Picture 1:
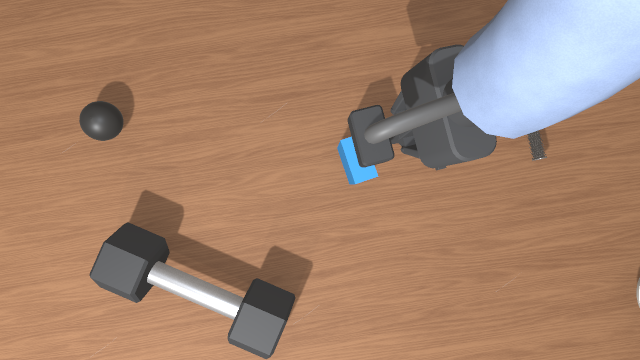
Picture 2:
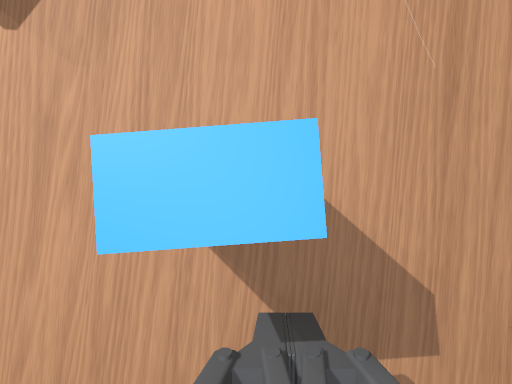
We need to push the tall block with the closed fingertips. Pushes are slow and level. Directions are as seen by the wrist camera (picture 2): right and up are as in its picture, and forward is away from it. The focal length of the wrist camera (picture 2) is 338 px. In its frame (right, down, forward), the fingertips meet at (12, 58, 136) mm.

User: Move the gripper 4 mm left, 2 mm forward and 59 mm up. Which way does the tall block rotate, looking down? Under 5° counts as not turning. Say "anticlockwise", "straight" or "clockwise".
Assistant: anticlockwise

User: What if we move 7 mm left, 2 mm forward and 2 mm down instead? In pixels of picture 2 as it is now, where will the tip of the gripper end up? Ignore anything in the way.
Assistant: (266, 339)

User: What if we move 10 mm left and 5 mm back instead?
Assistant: (260, 341)
